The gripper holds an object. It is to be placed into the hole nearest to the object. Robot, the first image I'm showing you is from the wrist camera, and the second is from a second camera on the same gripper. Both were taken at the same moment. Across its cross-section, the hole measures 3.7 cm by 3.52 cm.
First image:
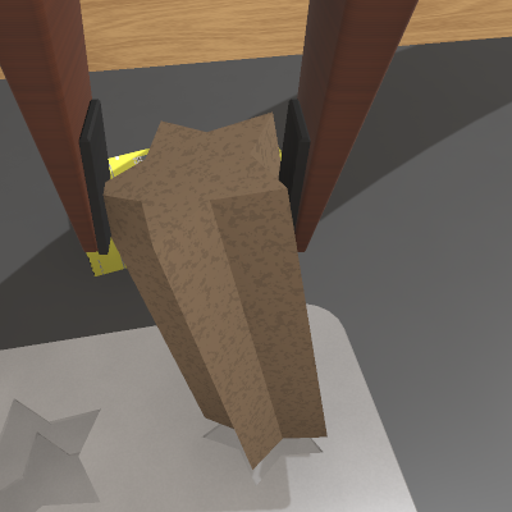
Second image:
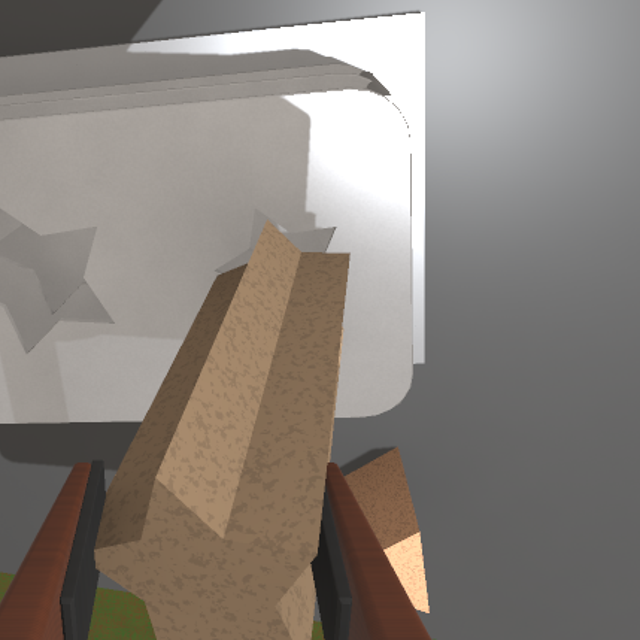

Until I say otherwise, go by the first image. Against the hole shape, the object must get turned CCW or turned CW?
CCW
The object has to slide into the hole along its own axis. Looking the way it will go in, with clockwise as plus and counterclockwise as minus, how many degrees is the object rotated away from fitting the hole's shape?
+6°
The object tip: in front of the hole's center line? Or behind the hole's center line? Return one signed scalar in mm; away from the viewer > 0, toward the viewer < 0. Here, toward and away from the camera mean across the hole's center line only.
0.3
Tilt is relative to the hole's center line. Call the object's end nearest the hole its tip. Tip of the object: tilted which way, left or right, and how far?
9° to the right
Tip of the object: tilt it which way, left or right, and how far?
9° to the left
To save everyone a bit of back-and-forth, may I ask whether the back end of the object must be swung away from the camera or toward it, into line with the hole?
Away
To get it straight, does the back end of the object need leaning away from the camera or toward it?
Away from the camera
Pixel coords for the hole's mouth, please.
(263, 427)
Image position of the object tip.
(267, 409)
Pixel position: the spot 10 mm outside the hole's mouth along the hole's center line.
(263, 410)
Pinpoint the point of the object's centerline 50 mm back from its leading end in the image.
(232, 300)
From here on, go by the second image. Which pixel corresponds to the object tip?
(287, 284)
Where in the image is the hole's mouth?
(281, 267)
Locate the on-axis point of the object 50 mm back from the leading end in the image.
(250, 412)
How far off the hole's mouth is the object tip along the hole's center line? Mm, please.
10.2 mm
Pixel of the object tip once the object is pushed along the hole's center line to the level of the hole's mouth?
(286, 266)
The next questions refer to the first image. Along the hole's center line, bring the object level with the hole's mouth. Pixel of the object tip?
(267, 426)
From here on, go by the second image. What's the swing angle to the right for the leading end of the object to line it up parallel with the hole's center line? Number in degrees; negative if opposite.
-9
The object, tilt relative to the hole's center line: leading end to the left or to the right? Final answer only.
right
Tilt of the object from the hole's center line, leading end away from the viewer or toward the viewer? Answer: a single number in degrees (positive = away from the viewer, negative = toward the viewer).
-1
